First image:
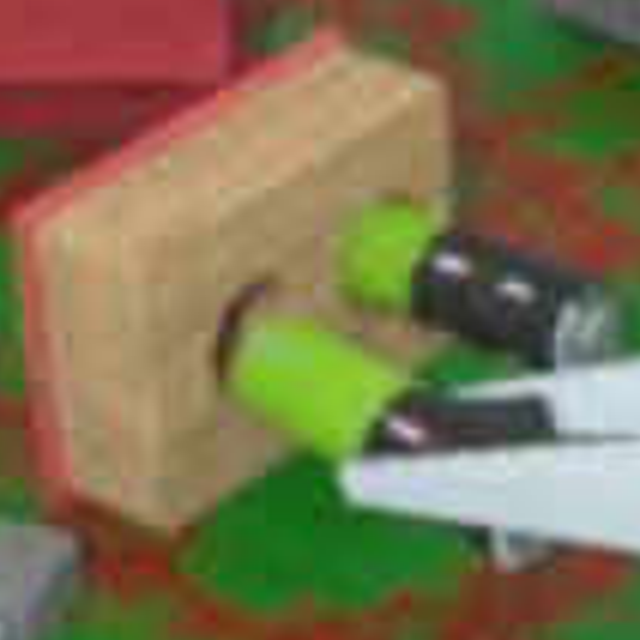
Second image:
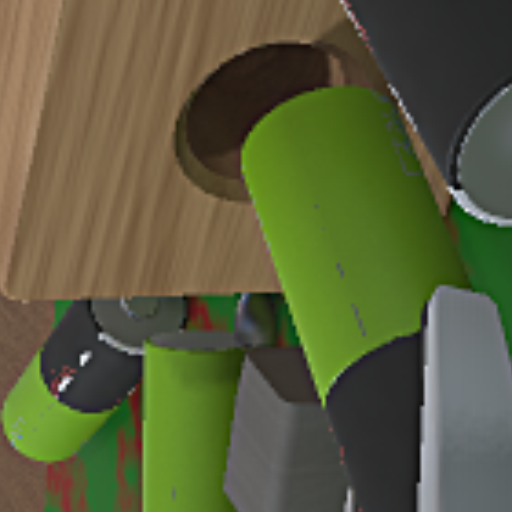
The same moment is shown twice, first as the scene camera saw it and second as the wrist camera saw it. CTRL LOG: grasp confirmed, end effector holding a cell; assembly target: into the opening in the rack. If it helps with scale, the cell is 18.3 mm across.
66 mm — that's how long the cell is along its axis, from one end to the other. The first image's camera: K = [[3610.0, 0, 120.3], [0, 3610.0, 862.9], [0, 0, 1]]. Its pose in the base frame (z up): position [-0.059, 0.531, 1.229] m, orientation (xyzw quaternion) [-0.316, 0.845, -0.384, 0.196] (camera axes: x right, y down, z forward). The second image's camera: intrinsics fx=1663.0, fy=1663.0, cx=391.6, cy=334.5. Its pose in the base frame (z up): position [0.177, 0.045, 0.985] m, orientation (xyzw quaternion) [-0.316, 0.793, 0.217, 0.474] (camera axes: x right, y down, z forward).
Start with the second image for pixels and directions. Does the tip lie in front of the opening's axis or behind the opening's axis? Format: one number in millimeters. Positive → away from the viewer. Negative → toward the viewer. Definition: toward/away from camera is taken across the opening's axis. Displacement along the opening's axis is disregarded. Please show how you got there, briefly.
The second image: tip at (320, 142), opening at (274, 123)
The first image: tip at (275, 366), opening at (257, 339)
Let g be the gap along the axis, d the offset away from the second image's camera, and s the offset to the right in the second image
s ≈ 3.6 mm
In the second image it looks 4.0 mm out along the axis: 0.69 g + 0.72 d - 0.01 s = 4.0
In the first image it looks 4.6 mm out along the axis: 0.8 g - 0.15 d + 0.58 s = 4.6
Solving: g = 3.6 mm, d = 2.2 mm
So: +2.2

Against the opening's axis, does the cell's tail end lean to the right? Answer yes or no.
No

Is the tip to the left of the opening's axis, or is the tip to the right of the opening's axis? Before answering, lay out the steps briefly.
Tip at (320, 142), opening at (274, 123)
Gap along the axis ≈ 3.5 mm
Pushed straight in, it lands at (310, 121)
Its miss has a component of 32.5 px to the right
Scale that way ≈ 9.09 px/mm
Offset = 32.5 / 9.09 = 3.6 mm
So: Right

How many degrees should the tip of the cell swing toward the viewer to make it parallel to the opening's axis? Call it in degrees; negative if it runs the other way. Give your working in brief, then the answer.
If it were straight, the cell would be seen about 45° from end-on
It's seen about 52° from end-on
Its tail end leans 52 - 45 = 7° away from the viewer, so its tip points toward the viewer
So: -7

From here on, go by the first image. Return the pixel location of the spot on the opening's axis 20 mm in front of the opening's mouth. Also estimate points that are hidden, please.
(346, 375)

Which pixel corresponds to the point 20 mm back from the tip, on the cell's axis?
(352, 410)

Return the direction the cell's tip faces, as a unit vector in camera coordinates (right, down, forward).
[-0.62, -0.45, 0.64]

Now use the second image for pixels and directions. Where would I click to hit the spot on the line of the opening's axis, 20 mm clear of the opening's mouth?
(335, 246)

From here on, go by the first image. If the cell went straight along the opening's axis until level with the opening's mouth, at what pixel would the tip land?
(260, 359)
